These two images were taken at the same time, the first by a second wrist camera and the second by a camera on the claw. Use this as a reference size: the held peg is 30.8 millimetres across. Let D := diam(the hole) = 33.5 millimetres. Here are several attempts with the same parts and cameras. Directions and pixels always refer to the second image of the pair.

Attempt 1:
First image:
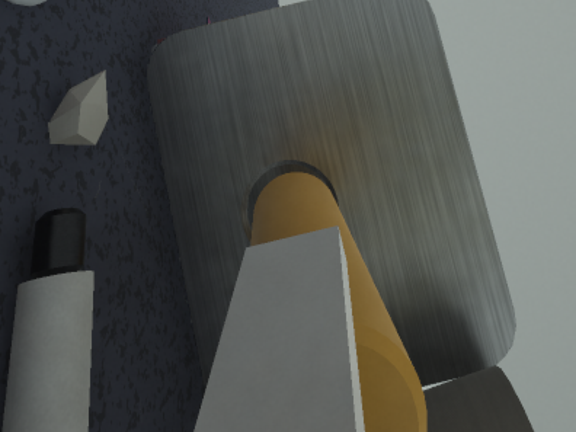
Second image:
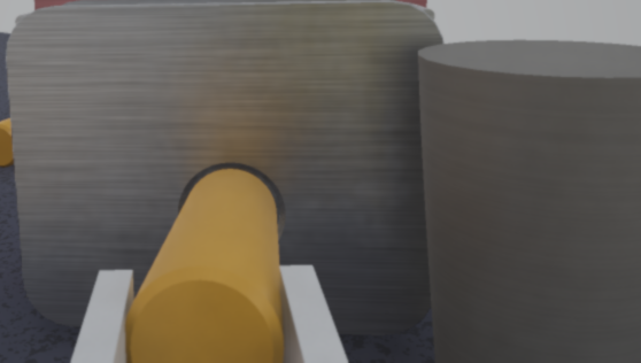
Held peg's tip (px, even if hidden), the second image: (231, 212)

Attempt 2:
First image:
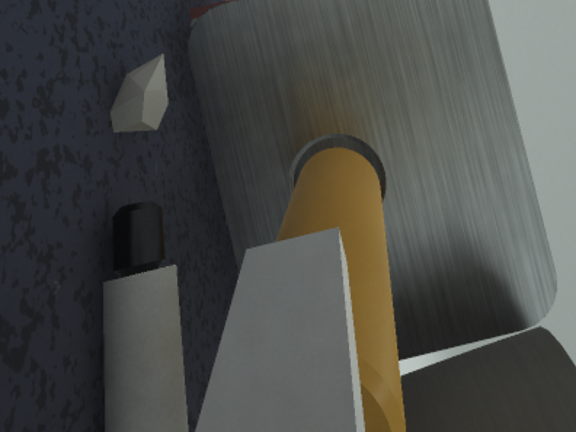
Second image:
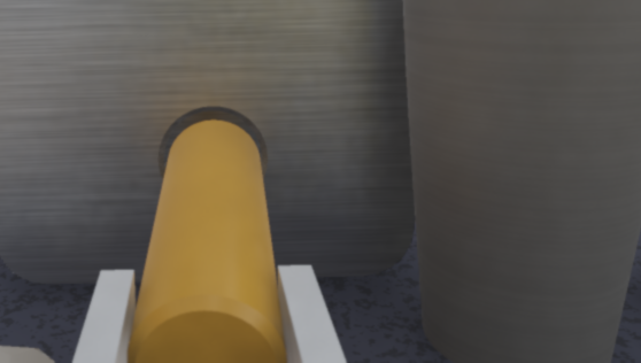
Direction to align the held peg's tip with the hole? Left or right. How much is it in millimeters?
Left, 0.4 mm
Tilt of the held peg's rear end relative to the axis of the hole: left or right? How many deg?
Left, 2°
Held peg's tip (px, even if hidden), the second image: (214, 161)

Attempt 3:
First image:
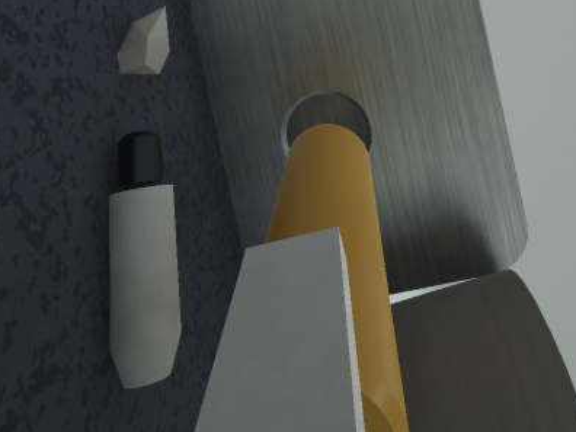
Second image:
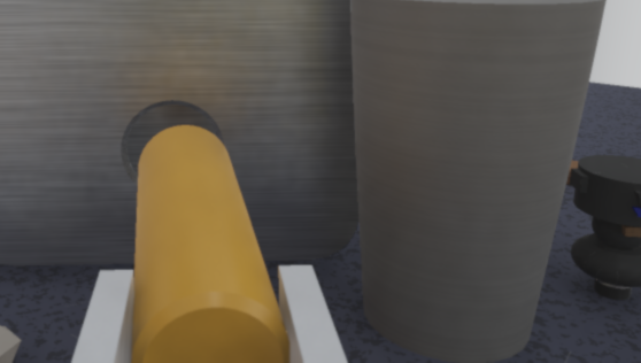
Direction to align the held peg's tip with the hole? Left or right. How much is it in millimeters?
Left, 4.0 mm
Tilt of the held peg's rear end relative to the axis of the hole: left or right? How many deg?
Right, 2°
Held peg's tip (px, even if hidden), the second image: (184, 167)
